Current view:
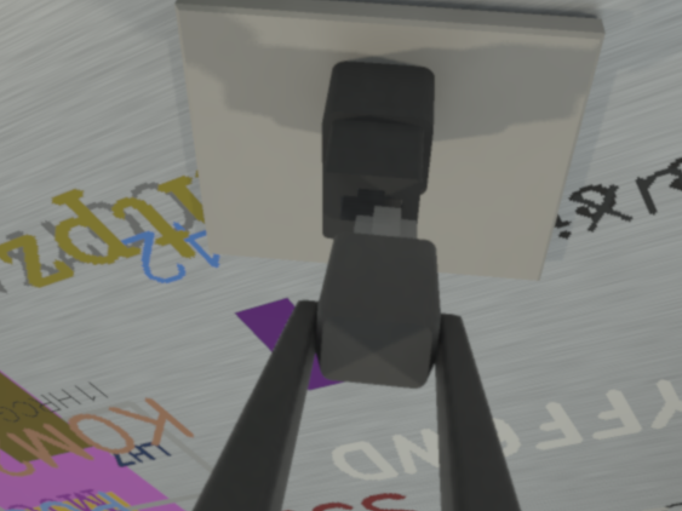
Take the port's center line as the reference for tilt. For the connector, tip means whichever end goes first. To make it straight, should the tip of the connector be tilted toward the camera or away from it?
The tip should be tilted 24.6° toward the camera.
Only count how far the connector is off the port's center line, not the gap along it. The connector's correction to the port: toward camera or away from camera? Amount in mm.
Toward camera, 1.2 mm.
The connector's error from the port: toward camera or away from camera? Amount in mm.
Away from camera, 1.2 mm.
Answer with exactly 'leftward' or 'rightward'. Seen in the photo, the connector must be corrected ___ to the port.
leftward
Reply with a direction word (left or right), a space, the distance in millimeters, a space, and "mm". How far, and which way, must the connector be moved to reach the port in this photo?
left 3.4 mm
